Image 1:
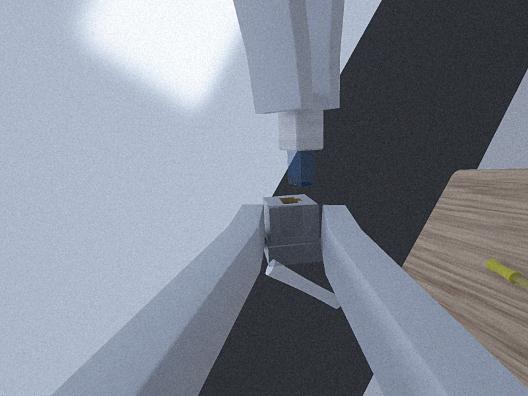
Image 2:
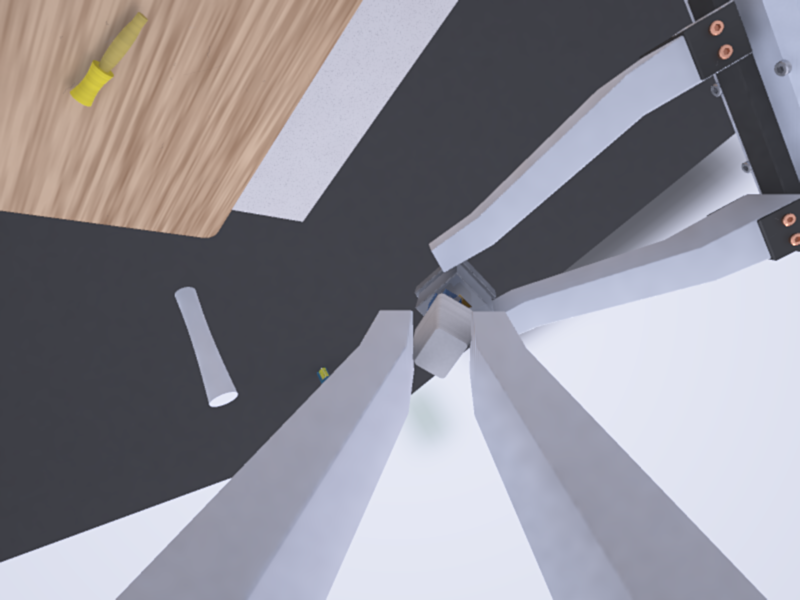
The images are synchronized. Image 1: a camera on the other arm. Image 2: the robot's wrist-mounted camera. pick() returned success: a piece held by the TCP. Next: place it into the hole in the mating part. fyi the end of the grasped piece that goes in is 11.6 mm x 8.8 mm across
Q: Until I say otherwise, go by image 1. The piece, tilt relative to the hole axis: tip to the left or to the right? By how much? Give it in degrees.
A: 0°
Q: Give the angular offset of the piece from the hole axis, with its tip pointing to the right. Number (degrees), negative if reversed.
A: 0
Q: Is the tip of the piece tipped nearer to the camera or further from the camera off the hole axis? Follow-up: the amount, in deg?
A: 0°
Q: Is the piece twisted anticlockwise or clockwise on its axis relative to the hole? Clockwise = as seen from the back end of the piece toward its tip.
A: Anticlockwise
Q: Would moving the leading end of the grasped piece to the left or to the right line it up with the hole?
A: Left
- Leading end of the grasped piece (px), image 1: x=300, y=183
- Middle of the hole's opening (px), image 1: x=288, y=200
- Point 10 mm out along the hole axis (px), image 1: x=287, y=178
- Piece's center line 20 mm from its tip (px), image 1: x=300, y=137
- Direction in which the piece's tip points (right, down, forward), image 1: [0.05, 0.98, 0.21]
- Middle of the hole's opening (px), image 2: x=454, y=310
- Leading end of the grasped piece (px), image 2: x=445, y=305
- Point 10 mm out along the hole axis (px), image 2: x=453, y=320
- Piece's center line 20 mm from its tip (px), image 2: x=442, y=328
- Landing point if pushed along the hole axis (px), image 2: x=445, y=298
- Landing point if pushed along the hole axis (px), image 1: x=301, y=199
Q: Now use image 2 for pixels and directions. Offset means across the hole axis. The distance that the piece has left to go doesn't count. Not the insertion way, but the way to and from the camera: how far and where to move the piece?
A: 5 mm farther from the camera
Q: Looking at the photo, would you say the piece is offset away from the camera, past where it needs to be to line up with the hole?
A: No
